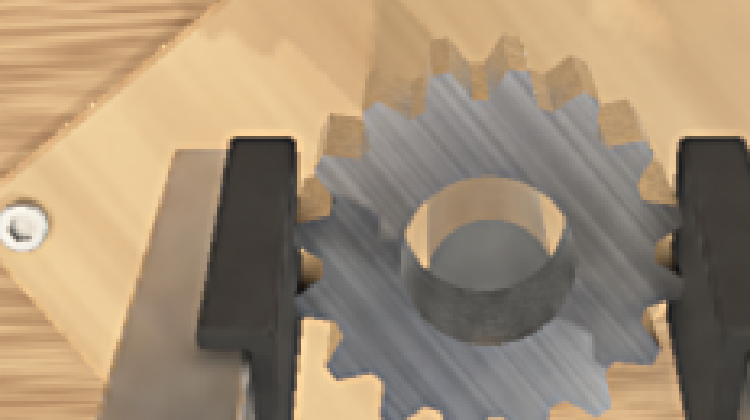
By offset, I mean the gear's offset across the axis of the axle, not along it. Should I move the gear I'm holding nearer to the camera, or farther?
I should move it farther.
